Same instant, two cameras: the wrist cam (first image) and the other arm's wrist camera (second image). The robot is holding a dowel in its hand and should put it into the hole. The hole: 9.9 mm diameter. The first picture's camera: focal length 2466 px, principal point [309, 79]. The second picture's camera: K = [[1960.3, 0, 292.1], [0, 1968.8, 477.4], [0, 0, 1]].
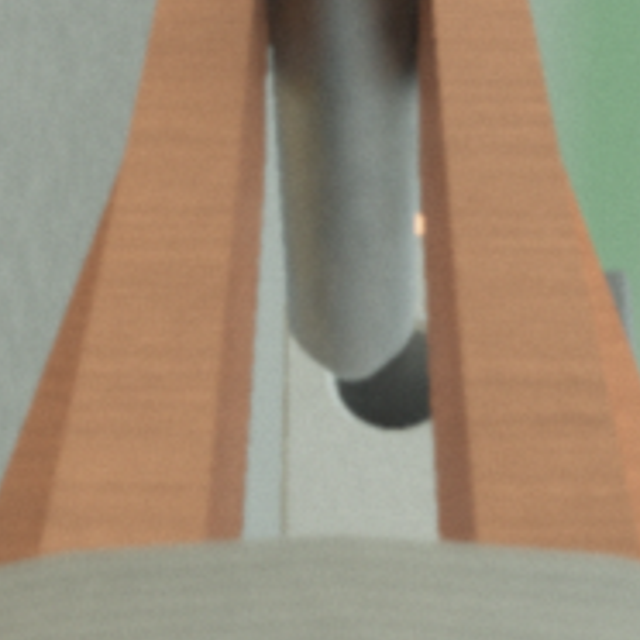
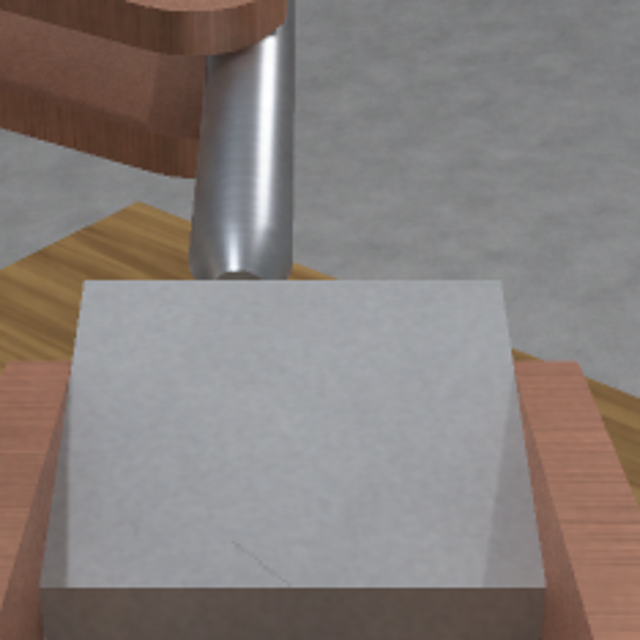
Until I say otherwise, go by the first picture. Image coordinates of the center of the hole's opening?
[393, 372]

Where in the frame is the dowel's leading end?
[352, 350]

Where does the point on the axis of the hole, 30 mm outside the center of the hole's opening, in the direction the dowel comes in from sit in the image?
[401, 182]

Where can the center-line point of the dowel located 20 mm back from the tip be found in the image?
[348, 212]

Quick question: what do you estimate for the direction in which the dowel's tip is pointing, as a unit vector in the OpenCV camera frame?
[0.03, 0.57, 0.82]

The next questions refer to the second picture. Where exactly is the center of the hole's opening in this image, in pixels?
[321, 377]

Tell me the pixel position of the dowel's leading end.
[238, 294]

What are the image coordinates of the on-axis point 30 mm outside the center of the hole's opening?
[317, 183]

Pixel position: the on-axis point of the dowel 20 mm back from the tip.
[244, 180]

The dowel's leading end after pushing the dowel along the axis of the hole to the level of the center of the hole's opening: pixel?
[234, 412]

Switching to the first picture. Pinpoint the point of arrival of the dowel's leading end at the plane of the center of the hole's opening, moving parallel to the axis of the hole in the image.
[351, 449]

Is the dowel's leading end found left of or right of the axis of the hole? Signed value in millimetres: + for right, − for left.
-3.3

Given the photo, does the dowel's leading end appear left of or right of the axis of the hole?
Left

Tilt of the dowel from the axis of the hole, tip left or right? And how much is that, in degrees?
Right, 1.1°

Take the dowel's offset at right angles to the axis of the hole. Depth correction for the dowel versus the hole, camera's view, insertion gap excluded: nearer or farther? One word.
farther

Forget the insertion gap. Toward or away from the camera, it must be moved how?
Away from the camera

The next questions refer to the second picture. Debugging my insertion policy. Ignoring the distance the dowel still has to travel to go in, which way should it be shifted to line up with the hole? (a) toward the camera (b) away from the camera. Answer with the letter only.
a

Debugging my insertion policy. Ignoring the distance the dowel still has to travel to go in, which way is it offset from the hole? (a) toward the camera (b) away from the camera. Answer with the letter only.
b
